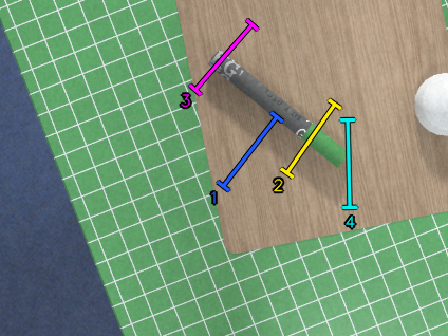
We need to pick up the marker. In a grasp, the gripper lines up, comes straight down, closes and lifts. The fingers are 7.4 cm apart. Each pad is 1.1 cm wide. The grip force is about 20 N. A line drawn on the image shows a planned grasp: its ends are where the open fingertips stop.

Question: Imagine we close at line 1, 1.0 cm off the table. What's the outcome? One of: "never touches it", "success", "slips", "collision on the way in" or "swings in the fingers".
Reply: collision on the way in
